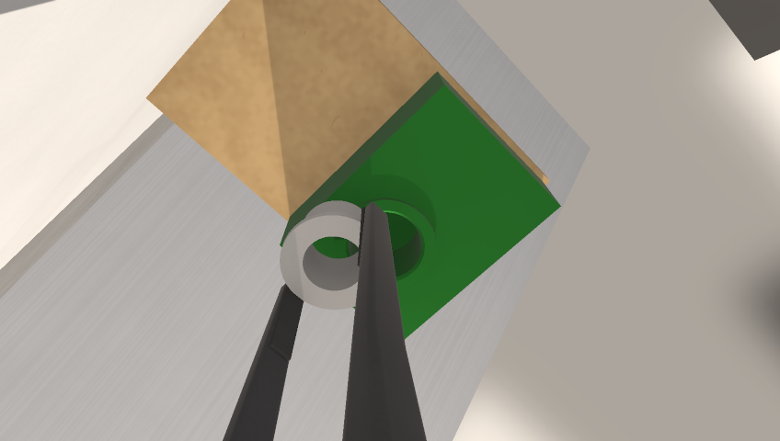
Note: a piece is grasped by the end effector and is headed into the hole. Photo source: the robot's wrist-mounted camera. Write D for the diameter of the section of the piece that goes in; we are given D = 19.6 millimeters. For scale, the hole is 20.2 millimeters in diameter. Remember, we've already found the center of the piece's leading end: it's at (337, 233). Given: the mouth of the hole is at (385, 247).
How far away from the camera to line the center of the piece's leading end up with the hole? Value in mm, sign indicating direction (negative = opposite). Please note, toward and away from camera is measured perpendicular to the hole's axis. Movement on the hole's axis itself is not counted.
4.0

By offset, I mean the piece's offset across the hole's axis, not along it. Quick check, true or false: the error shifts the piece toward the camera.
True

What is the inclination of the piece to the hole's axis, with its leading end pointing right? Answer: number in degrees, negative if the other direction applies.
0

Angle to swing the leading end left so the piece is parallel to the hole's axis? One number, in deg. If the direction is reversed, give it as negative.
0

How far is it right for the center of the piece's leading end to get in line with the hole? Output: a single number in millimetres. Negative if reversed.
13.2

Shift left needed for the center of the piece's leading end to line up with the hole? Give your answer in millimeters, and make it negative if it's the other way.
-13.2

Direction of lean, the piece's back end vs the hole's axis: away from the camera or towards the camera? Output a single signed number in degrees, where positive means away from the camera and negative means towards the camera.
3
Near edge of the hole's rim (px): (388, 213)
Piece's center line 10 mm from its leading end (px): (335, 250)
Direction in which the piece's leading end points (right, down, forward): [-0.02, -0.42, 0.91]
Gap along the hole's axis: 1.9 mm
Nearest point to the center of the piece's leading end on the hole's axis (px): (385, 250)
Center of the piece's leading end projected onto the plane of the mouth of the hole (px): (338, 231)
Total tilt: 3 deg
